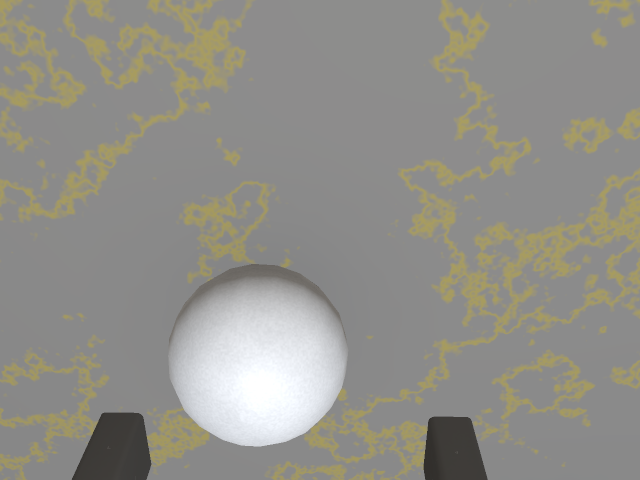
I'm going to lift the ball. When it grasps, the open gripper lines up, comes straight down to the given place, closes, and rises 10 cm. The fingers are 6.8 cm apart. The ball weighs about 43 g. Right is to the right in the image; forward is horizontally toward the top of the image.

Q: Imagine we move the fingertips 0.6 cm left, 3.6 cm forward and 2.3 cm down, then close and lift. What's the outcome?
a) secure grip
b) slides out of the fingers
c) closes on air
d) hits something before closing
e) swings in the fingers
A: c

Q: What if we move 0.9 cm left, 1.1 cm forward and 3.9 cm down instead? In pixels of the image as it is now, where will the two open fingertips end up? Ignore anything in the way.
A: (147, 311) and (380, 313)

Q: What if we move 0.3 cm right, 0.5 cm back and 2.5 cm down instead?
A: (182, 386) and (422, 389)
